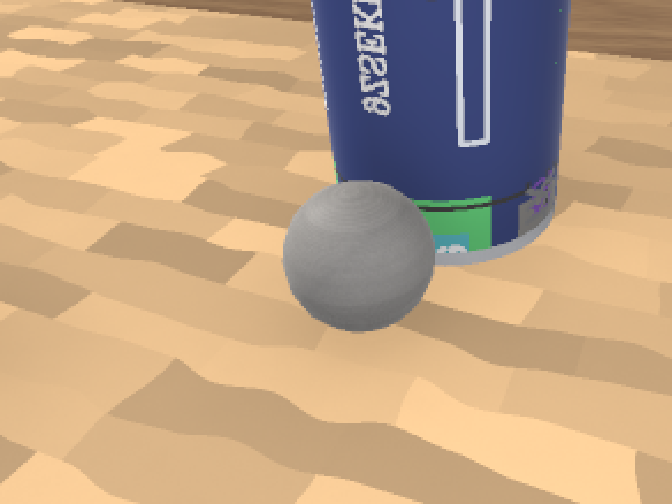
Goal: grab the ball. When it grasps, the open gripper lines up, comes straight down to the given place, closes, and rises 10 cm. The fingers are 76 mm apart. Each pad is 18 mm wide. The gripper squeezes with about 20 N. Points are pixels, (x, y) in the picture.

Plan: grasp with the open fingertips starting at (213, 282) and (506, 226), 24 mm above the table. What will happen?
It's held firmly, and lifts cleanly.
